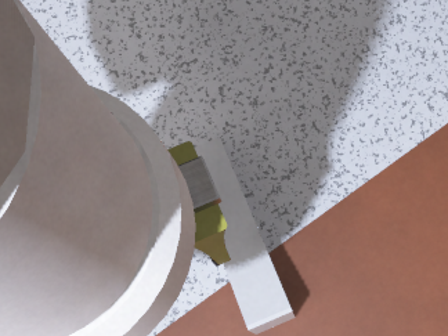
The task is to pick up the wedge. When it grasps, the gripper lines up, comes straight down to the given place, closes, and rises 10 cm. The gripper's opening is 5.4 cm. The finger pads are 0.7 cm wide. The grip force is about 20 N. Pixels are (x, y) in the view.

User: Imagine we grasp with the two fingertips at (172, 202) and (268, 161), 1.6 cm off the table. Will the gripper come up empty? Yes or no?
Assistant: Yes
